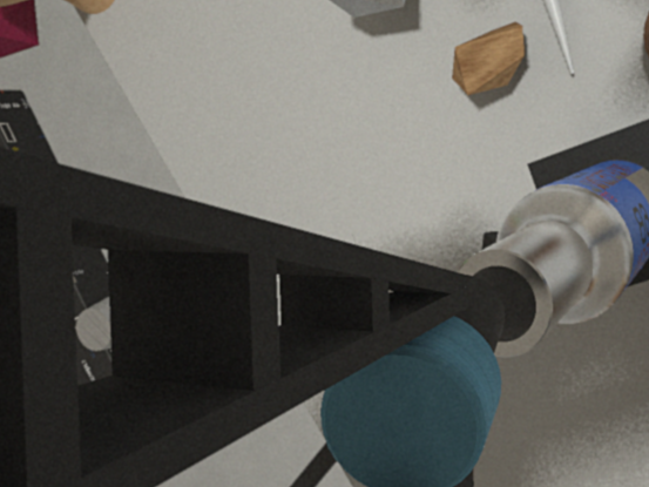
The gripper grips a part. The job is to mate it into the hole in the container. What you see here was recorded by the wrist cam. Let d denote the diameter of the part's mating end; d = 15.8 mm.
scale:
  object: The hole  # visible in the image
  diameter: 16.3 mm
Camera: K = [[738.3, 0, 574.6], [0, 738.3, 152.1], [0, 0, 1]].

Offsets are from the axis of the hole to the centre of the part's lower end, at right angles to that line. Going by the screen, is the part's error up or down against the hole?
The error is up on the screen.

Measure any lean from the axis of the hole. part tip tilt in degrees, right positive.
-10

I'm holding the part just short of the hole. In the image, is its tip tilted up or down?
Up

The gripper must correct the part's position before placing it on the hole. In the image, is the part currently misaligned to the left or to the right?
To the right
